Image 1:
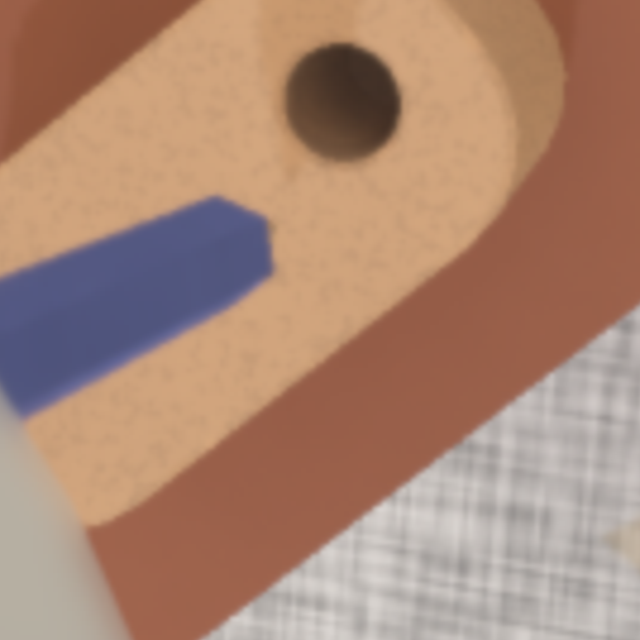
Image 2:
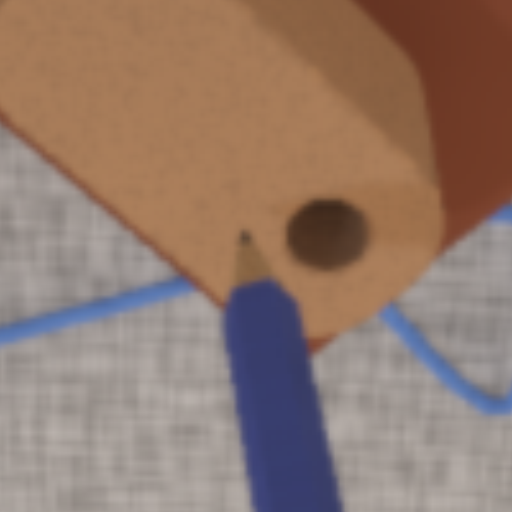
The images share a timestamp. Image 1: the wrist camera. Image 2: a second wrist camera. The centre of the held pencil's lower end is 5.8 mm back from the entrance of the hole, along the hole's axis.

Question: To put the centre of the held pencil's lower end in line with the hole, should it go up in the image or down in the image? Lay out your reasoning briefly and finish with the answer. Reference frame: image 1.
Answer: Leading end at x=271, y=228, hole at x=340, y=103
Gap along the axis ≈ 5.8 mm
Pushed straight in, it lands at x=285, y=215
Its miss has a component of 114.2 px down in the image
Scale that way ≈ 12.94 px/mm
Offset = 114.2 / 12.94 = 8.8 mm
Answer: Up

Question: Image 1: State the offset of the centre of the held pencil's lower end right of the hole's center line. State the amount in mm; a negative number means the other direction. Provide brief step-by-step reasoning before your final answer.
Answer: Leading end at x=271, y=228, hole at x=340, y=103
Gap along the axis ≈ 5.8 mm
Pushed straight in, it lands at x=285, y=215
Its miss has a component of 54.9 px left
Scale that way ≈ 12.8 px/mm
Offset = 54.9 / 12.8 = 4.3 mm
Answer: -4.3

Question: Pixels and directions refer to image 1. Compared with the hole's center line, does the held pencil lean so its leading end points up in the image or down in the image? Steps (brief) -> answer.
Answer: Leading end at x=271, y=228
50 mm back along its center line: x=108, y=304
If it were straight, that would be at x=108, y=378
The difference has a component of 73.1 px up in the image
At about 16.4 px/mm, that's 73.1 / 16.4 = 4.5 mm
Its rear end leans asin(4.5 / 50) = 5° that way, so its leading end points down in the image
Answer: Down

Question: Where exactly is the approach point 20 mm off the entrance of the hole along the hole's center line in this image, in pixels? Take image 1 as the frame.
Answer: x=290, y=144

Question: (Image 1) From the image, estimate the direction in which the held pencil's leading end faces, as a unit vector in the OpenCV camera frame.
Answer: [0.28, 0.09, 0.95]

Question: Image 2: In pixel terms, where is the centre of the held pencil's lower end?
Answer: x=244, y=233

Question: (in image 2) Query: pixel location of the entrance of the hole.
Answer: x=327, y=237

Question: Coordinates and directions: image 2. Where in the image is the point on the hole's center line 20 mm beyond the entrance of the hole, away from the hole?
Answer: x=334, y=330

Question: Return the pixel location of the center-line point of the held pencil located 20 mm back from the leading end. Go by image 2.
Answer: x=262, y=326

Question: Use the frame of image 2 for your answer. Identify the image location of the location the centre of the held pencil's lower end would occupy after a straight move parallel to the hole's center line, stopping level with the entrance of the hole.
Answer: x=244, y=208
